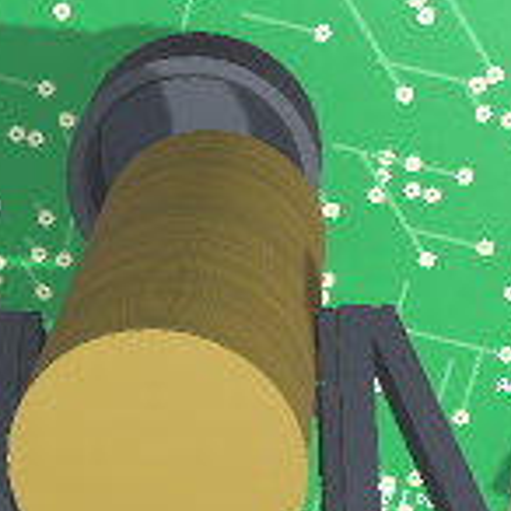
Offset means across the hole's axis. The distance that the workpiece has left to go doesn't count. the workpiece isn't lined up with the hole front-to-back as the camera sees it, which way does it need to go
back, away from the camera
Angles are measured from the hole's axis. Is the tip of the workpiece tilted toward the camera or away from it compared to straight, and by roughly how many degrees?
Toward the camera, 2°
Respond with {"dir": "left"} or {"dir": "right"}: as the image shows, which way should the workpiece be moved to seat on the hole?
{"dir": "left"}
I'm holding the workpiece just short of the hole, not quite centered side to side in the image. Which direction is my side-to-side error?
Rightward.
